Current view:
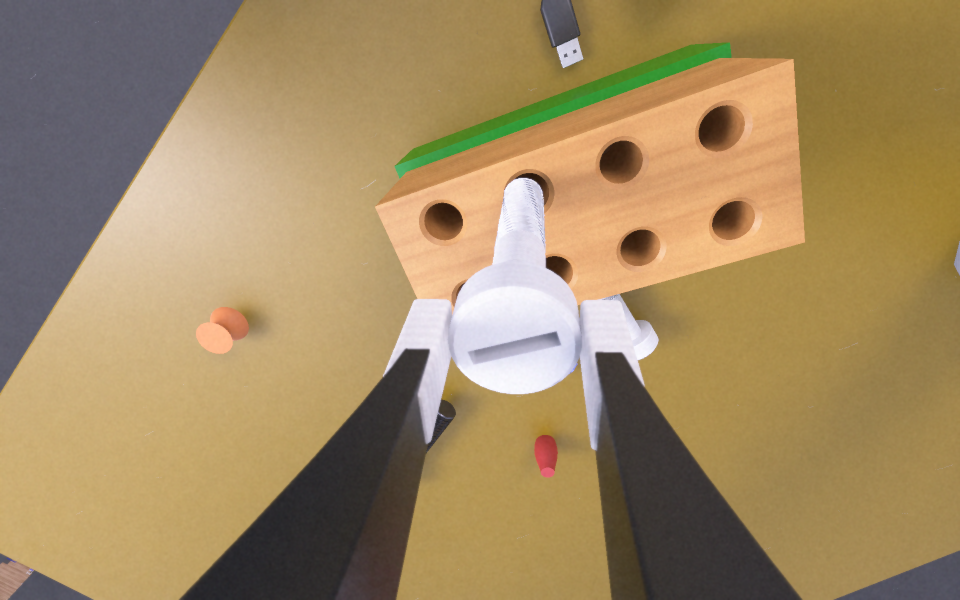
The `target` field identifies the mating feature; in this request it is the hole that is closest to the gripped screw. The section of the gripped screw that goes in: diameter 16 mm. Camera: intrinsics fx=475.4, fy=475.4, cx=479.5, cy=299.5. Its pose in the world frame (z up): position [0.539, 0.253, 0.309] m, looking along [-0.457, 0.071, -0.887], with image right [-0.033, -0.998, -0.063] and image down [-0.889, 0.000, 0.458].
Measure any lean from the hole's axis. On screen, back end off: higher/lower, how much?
Lower, 5°
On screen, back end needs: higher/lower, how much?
Higher, 5°
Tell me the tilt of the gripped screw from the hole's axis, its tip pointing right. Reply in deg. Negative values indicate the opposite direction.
+2
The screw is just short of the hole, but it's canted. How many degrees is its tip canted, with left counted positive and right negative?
-2°
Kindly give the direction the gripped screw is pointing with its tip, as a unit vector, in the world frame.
[0.08, -0.04, -1.00]
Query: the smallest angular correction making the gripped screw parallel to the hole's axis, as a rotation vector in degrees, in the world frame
[2, 5, 0]
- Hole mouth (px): [528, 194]
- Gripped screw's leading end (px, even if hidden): [523, 196]
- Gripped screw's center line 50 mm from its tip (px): [519, 252]
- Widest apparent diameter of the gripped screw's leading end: 36 px
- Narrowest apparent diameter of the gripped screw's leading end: 35 px
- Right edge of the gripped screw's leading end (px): [541, 197]
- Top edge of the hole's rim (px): [529, 173]
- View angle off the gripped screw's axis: 20°
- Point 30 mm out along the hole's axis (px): [531, 217]
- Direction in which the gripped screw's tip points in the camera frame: [0.10, -0.53, 0.84]
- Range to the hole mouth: 19.7 cm
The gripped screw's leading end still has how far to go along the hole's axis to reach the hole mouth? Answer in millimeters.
Can't tell exactly when looking along the axis: probably 0 to 9 mm. A side view would help.
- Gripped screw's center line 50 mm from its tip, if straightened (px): [526, 239]
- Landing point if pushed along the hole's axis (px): [523, 195]
